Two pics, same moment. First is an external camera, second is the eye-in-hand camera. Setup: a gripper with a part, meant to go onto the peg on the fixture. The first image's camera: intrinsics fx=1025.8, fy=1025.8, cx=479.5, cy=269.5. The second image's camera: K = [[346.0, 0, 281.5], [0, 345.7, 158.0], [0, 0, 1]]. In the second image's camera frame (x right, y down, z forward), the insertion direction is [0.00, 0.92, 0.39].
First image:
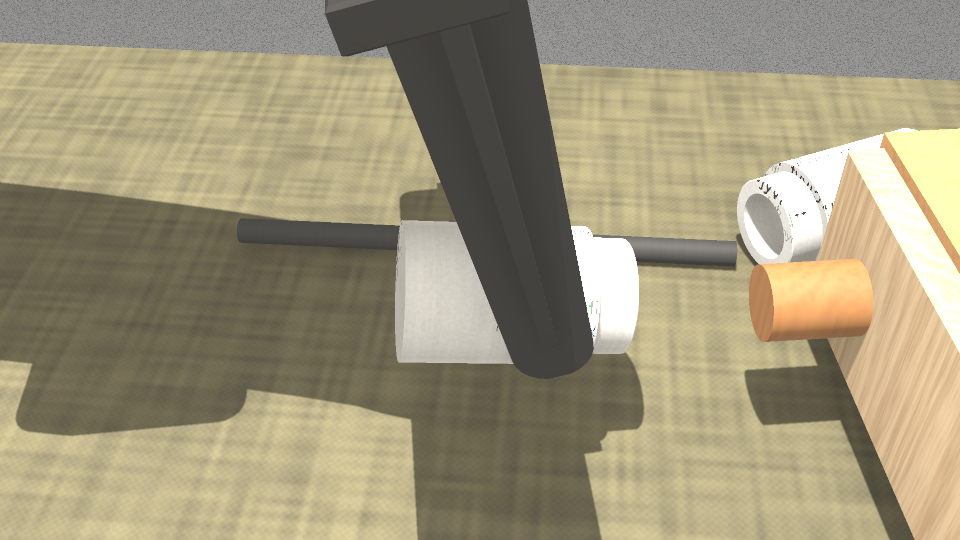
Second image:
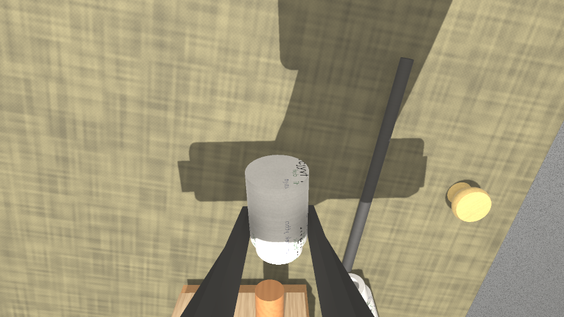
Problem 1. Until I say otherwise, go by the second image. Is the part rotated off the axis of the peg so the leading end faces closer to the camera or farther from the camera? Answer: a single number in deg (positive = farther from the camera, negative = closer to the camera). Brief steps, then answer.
If it were straight, the part would be seen about 53° from end-on
It's seen about 45° from end-on
Its back end leans 53 - 45 = 8° closer to the camera, so its leading end points farther from the camera
Answer: 8
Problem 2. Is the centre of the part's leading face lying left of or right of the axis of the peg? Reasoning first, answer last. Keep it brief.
Leading end at (279, 246), peg at (269, 289)
Gap along the axis ≈ 29.2 mm
Pushed straight on, it lands at (279, 288)
Its miss has a component of 9.6 px right
Scale that way ≈ 1.75 px/mm
Offset = 9.6 / 1.75 = 5.5 mm
Answer: Right
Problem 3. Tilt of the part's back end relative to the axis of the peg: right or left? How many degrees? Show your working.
Leading end at (279, 246)
30 mm back along its center line: (277, 202)
If it were straight, that would be at (279, 198)
The difference has a component of 1.4 px left
At about 1.99 px/mm, that's 1.4 / 1.99 = 0.7 mm
Its back end leans asin(0.7 / 30) = 1° that way, so its leading end points right
Answer: Left, 1°
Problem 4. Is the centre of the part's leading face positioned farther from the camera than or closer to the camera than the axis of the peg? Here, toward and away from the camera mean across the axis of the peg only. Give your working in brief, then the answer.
The second image: leading end at (279, 246), peg at (269, 289)
The first image: leading end at (622, 296), peg at (760, 303)
Let g be the gap along the axis, d the offset away from the second image's camera, and s the offset to the right in the second image
s ≈ 5.5 mm
In the second image it looks 21.7 mm out along the axis: 0.73 g + 0.69 d - 0.01 s = 21.7
In the first image it looks -3.3 mm across the axis (down is positive): 0.71 d - 0.71 s = -3.3
Solving: g = 29.0 mm, d = 0.9 mm
Answer: Farther
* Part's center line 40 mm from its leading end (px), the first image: (440, 292)
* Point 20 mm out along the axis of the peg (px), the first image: (669, 308)
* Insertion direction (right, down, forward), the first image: [1.00, -0.06, 0.04]
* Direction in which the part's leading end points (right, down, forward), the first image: [0.99, 0.03, 0.15]
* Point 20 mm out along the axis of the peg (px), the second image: (269, 261)
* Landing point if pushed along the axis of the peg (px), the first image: (753, 288)
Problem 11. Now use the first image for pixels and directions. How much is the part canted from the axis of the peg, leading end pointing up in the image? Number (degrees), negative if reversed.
-4
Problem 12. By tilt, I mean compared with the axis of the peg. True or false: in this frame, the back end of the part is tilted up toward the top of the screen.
True
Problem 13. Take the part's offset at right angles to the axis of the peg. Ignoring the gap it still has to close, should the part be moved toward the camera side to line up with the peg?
Yes
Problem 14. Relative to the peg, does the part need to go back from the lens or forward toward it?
Forward toward the lens, 4.5 mm.
